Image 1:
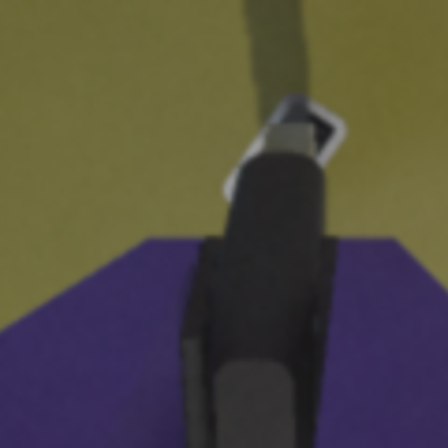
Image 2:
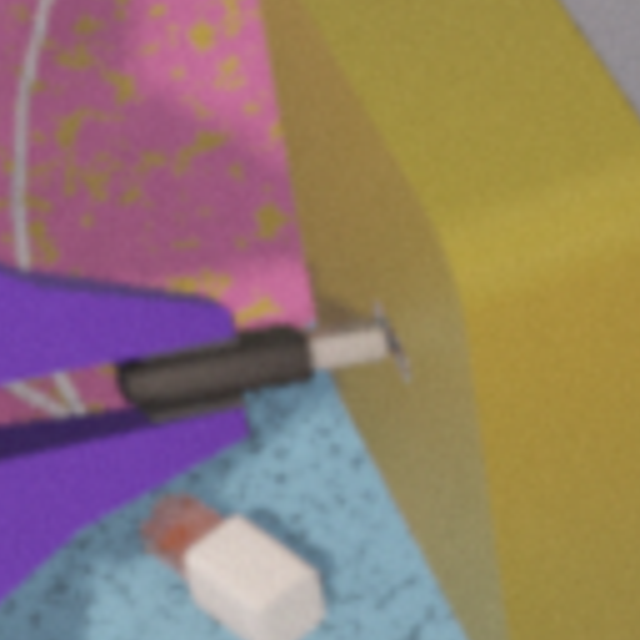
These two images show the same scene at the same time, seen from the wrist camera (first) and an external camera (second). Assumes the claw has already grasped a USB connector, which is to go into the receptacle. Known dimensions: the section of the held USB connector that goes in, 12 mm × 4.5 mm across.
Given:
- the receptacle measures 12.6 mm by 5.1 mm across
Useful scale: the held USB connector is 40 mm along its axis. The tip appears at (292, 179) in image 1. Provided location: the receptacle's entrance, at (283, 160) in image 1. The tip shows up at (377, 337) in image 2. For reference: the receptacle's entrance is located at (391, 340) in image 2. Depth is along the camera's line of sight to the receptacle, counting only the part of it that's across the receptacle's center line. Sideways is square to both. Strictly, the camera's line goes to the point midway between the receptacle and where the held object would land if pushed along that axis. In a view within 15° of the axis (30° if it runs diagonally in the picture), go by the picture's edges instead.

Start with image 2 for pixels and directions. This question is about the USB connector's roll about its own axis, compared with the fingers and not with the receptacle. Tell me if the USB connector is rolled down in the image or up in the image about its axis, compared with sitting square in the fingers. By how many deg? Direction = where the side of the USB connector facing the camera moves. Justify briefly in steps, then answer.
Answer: Across its tip, its midline runs from (375, 323) to (379, 352)
Square in the fingers, that would run from (375, 323) to (379, 352)
So it's rolled about 0°
Final answer: 0°

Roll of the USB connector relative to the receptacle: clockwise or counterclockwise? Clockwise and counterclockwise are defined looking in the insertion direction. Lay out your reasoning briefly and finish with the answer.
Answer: Across its tip, its midline runs from (375, 323) to (379, 352)
Matched to the receptacle, that would run from (377, 326) to (377, 349)
So it's rolled about 33° counterclockwise
Final answer: counterclockwise

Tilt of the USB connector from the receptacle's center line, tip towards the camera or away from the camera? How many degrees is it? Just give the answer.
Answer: 2° away

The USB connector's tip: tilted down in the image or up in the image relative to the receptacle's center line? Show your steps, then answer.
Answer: Tip at (377, 337)
30 mm back along its center line: (184, 371)
If it were straight, that would be at (191, 401)
The difference has a component of 31.2 px up in the image
At about 6.71 px/mm, that's 31.2 / 6.71 = 4.6 mm
Its tail end leans asin(4.6 / 30) = 9° that way, so its tip points down in the image
Final answer: down

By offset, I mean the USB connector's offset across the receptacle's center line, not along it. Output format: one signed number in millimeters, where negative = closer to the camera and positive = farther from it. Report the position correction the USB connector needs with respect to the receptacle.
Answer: 1.1

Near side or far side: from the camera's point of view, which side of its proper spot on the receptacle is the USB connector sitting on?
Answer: Near side
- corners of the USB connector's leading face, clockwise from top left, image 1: (267, 122), (314, 122), (316, 233), (271, 233)
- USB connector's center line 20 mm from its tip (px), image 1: (276, 286)
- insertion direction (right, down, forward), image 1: [0.16, -0.34, 0.93]
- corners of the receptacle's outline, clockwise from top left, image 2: (375, 303), (404, 354), (408, 378), (379, 327)
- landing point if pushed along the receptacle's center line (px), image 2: (390, 333)
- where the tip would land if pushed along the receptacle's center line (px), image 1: (297, 169)
